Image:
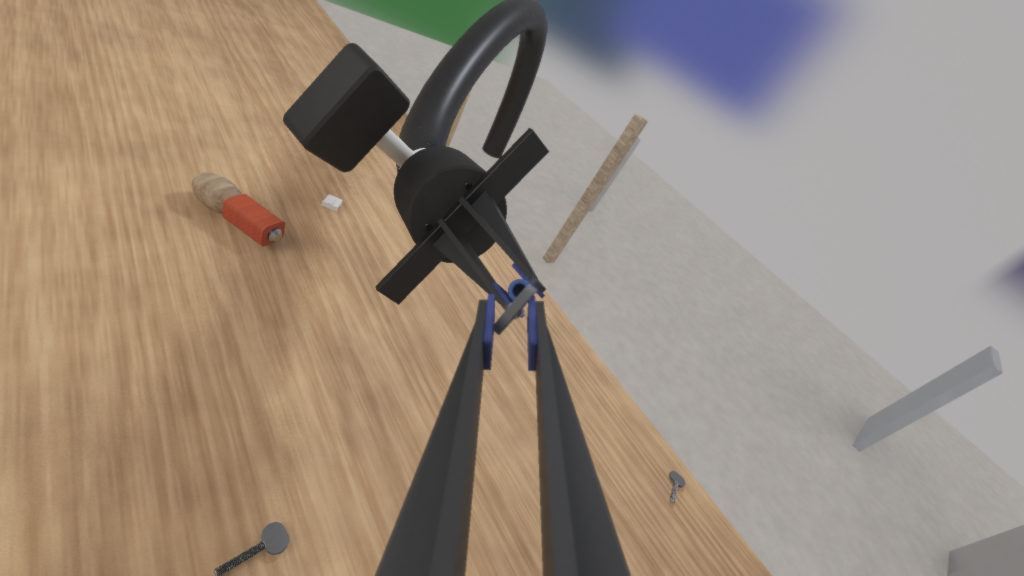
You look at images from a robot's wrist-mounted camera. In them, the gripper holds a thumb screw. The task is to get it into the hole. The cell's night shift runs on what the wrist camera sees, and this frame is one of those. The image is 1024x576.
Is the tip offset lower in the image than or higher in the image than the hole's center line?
Lower
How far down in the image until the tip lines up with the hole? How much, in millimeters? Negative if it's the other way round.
-8
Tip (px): x=517, y=310
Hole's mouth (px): x=519, y=290
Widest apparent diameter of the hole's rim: 14 px
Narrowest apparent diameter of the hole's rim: 14 px
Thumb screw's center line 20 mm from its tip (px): x=515, y=310
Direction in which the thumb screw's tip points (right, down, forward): [0.03, 0.05, 1.00]
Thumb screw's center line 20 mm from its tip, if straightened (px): x=515, y=310
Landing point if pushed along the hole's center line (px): x=518, y=311
